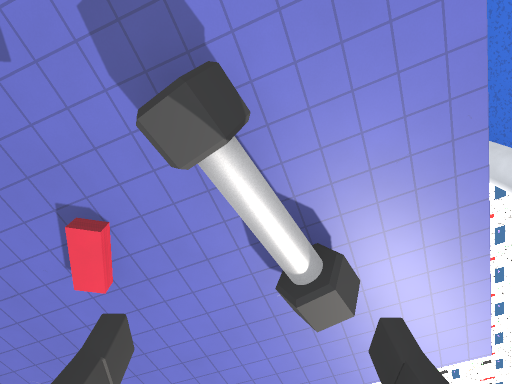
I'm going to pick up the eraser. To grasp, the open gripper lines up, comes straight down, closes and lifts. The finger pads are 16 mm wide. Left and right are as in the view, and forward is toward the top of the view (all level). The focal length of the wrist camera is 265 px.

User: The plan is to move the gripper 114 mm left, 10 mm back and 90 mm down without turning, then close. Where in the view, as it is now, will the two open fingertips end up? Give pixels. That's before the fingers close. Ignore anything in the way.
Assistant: (18, 222) and (147, 225)

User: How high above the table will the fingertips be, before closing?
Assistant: 3 mm

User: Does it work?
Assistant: Yes

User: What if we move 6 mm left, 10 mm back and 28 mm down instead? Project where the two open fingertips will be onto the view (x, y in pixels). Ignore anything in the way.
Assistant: (147, 290) and (331, 293)

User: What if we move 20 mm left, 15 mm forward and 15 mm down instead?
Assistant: (85, 269) and (313, 273)

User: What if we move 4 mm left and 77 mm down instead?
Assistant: (176, 218) and (315, 221)

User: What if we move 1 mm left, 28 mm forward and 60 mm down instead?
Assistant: (166, 188) and (334, 193)

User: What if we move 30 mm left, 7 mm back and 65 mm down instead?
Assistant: (128, 240) and (275, 243)

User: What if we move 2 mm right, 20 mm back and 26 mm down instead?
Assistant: (167, 310) and (347, 313)

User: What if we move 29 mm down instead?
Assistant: (157, 273) and (346, 277)

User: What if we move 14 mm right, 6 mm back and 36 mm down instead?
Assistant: (192, 271) and (368, 275)
